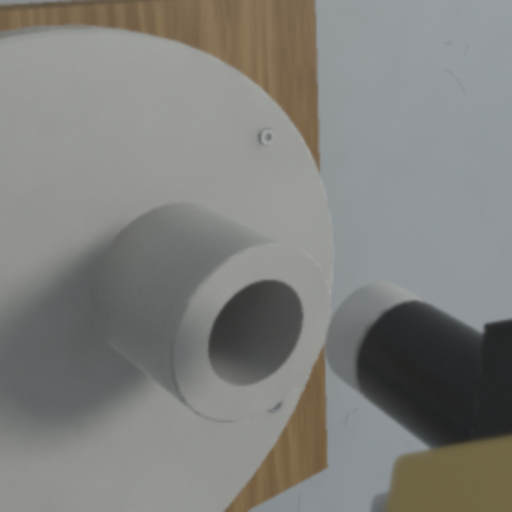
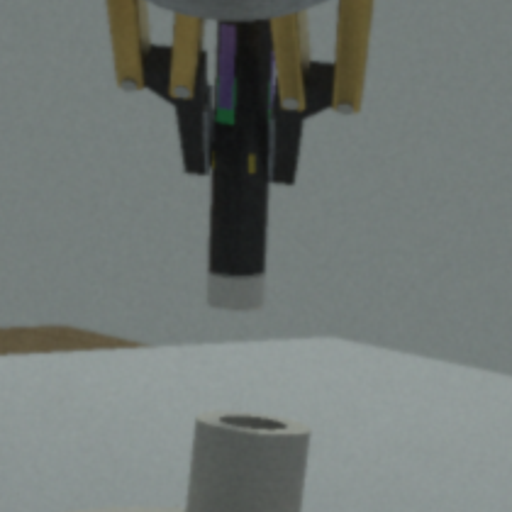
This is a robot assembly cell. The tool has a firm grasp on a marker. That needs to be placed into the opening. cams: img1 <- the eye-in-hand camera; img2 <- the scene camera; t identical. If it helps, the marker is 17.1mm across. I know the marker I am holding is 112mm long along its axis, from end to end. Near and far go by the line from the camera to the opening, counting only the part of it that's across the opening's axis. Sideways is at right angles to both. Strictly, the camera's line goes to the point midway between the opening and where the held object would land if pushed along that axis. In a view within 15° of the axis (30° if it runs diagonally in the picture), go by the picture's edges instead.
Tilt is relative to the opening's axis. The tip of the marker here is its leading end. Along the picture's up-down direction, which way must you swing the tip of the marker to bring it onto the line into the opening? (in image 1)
Downward
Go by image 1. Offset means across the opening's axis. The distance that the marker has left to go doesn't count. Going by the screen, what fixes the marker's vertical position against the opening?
Bring it lower
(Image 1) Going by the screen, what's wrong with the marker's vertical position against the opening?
It's high
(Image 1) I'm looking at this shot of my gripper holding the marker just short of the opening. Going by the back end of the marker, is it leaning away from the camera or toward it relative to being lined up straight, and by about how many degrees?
Toward the camera, 6°
